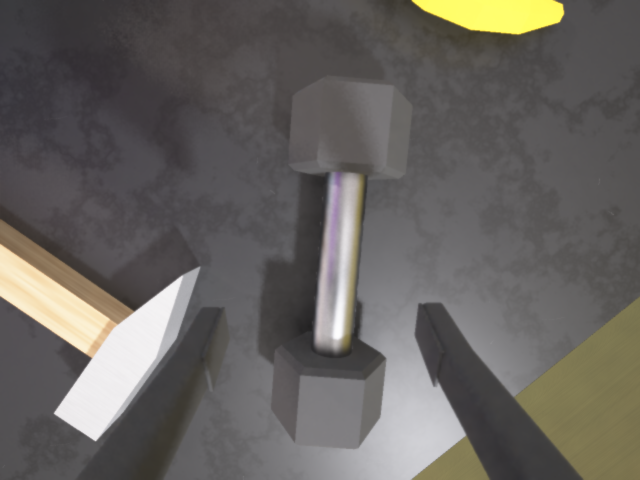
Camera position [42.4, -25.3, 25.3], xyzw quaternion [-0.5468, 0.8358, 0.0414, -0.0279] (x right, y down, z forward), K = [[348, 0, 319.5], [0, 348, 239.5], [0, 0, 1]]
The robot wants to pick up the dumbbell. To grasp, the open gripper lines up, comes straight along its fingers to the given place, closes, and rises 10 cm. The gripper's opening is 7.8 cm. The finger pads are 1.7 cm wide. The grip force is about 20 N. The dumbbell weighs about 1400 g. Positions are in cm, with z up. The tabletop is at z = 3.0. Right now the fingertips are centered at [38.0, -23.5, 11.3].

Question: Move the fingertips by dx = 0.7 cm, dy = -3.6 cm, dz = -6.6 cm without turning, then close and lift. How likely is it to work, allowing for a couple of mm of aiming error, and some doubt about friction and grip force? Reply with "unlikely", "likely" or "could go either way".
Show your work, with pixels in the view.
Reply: Open fingertips: [306, 252] and [436, 249]
Their height above the table: 1.6 cm
Way in: clear.
The fingers overlap it by 2.8 cm from their tips.
Width at the pads: 2.4 cm
Once gripped, the pads press on it head-on.
Weight: about 1400 g
Center of mass: [338, 263]
The pads can hold that.
Answer: likely

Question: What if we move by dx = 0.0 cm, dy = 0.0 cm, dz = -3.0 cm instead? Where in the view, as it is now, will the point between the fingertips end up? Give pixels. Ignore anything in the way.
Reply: [320, 301]

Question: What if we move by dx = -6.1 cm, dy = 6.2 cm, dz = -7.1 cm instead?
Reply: [269, 406]
